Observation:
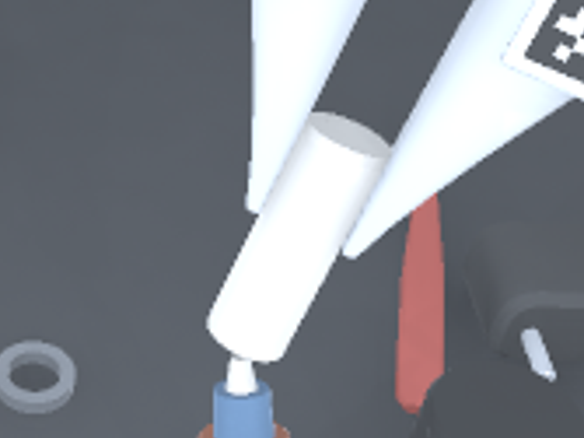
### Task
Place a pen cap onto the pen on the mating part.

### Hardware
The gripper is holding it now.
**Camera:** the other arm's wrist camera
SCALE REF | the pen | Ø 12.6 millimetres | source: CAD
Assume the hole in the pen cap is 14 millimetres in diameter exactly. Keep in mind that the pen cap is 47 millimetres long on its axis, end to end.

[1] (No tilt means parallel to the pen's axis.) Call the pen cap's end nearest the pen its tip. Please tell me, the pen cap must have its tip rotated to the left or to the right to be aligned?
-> To the right.
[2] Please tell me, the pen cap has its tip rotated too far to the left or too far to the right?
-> Too far to the left.
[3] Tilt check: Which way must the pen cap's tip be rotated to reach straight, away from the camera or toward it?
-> The tip must be rotated 12° toward the camera.
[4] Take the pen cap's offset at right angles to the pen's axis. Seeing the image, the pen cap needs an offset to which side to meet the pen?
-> The left
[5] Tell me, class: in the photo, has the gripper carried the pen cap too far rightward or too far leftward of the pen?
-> It has carried it too far rightward.
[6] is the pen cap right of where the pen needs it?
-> yes
